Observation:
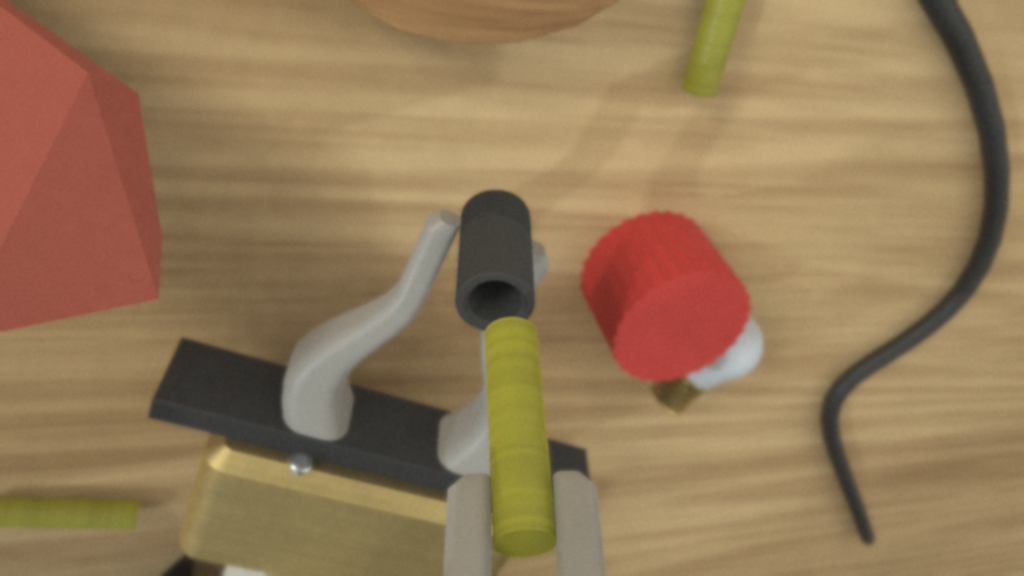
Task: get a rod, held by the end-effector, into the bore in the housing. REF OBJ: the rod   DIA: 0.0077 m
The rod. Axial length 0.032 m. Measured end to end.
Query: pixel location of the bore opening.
[495, 304]
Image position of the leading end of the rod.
[510, 333]
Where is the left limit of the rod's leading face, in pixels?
[484, 334]
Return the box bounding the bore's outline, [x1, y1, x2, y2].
[468, 283, 522, 324]
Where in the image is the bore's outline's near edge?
[494, 283]
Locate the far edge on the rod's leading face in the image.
[510, 349]
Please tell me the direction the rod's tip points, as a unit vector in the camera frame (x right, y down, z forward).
[-0.06, -0.74, 0.67]
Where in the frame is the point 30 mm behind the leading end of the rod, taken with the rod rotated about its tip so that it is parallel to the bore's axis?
[513, 510]
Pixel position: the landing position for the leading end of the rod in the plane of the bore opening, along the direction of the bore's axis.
[510, 304]
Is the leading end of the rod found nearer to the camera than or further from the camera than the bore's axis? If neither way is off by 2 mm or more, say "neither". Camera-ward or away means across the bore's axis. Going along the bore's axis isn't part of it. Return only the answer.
neither
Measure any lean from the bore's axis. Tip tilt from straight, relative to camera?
8° toward the camera.
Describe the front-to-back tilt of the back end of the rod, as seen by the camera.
Leaning away from the camera
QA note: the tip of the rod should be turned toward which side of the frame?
Right
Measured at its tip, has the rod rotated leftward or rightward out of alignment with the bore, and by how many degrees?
Leftward, 2°
